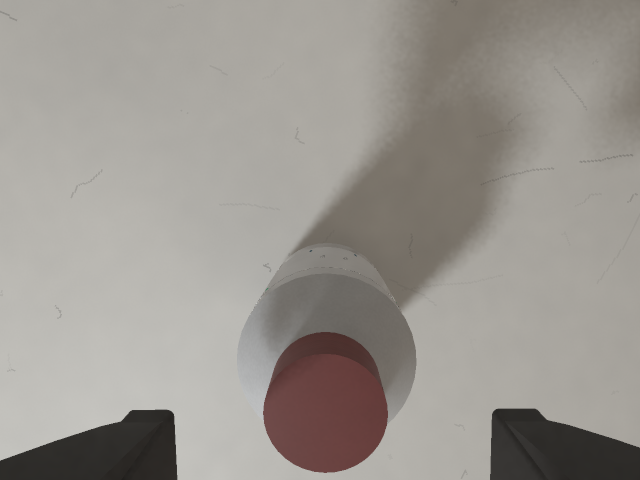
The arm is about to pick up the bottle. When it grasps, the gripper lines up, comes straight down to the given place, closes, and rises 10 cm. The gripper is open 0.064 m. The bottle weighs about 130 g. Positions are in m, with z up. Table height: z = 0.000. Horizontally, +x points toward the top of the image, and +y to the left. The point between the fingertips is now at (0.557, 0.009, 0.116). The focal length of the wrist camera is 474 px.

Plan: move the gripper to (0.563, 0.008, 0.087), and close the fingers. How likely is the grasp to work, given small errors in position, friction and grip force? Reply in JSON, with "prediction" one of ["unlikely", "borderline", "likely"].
{"prediction": "likely"}
